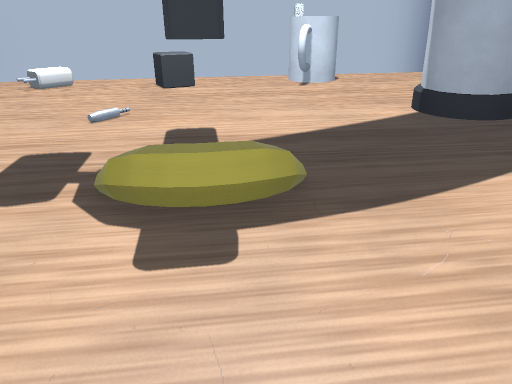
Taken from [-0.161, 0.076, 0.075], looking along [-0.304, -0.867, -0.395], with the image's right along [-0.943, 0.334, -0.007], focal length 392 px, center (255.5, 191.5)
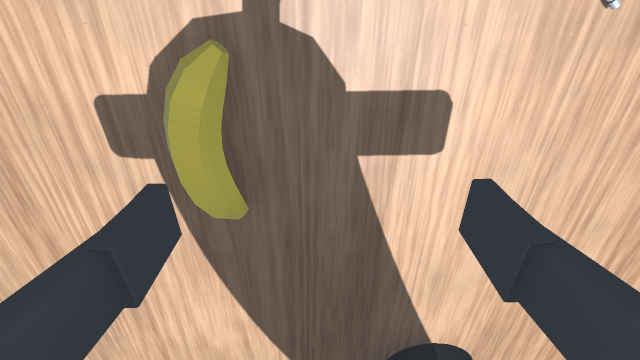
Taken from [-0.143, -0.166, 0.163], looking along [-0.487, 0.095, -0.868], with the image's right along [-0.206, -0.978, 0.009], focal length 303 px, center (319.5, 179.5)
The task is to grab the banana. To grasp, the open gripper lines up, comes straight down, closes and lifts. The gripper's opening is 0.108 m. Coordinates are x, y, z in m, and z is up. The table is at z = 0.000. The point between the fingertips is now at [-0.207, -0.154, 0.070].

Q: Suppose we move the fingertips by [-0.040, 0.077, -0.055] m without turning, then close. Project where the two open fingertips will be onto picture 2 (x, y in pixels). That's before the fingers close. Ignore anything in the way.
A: [123, 232] and [298, 229]

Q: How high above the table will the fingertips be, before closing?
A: 0.015 m

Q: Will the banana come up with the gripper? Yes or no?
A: No

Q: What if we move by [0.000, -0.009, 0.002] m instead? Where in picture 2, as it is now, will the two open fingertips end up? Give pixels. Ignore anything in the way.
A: [195, 209] and [490, 204]
